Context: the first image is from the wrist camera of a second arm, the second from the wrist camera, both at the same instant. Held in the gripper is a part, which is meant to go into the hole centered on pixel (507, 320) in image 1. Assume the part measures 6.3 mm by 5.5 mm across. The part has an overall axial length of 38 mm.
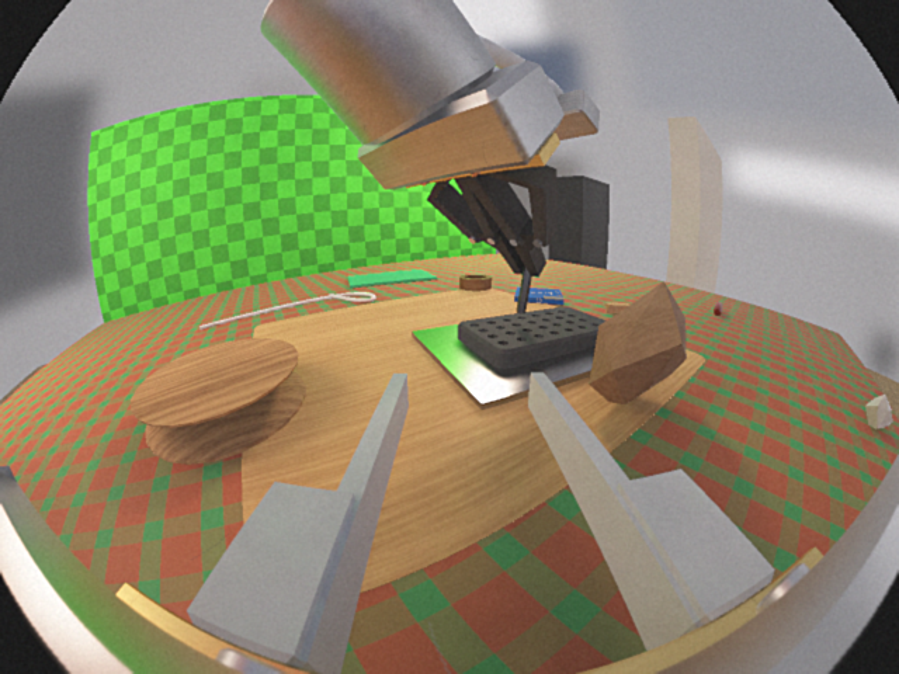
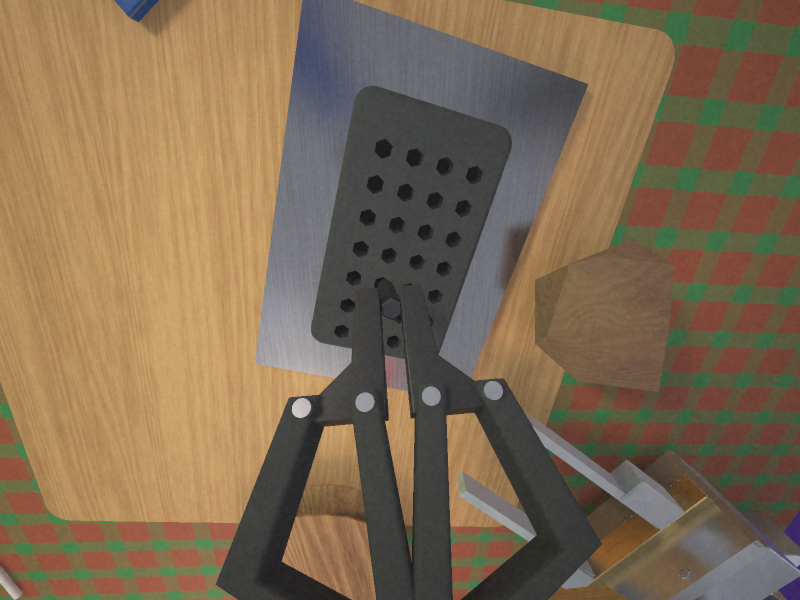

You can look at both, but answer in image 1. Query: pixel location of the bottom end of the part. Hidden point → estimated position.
(520, 313)
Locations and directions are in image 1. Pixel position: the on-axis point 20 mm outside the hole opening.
(507, 290)
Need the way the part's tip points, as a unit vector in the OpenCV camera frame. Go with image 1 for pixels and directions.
[-0.14, 0.96, 0.25]
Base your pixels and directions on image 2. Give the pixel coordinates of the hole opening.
(353, 278)
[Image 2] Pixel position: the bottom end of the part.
(385, 286)
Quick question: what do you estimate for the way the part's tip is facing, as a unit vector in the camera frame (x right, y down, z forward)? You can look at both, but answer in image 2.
[-0.09, -0.20, 0.97]
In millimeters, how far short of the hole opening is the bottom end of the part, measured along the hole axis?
8 mm
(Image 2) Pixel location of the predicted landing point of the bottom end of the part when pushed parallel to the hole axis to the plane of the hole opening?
(384, 280)
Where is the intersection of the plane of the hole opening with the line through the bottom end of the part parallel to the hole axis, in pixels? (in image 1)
(520, 324)
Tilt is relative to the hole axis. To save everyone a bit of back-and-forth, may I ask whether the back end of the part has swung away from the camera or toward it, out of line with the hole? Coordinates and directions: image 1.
Away
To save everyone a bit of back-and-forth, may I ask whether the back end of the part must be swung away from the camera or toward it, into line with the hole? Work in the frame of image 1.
Toward
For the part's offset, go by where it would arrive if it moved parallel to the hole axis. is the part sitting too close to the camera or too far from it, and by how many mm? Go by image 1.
too close to the camera, 9 mm
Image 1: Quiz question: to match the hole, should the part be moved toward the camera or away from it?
Away from it
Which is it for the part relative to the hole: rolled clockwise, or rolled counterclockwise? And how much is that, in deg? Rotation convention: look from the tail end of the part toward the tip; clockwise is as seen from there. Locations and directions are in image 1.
Counterclockwise, 19 degrees
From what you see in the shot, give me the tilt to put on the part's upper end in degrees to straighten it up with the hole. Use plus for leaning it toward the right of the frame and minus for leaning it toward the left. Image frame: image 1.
-8°
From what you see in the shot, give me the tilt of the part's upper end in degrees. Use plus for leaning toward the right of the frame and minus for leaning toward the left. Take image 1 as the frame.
8°
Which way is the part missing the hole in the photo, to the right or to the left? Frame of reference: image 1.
It's missing it to the right.
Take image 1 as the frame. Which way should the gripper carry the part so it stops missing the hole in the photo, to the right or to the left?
It should carry it to the left.
